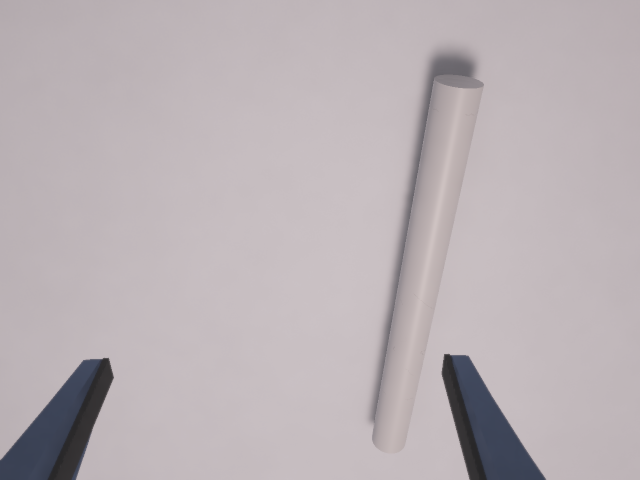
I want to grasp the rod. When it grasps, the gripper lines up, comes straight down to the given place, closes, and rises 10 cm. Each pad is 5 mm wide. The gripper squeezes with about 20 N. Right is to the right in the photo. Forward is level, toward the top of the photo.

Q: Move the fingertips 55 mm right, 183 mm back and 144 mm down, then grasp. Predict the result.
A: It's held firmly, and lifts cleanly.

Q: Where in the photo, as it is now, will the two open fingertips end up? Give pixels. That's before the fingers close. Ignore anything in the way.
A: (344, 429) and (456, 427)

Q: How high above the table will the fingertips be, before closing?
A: 3 mm
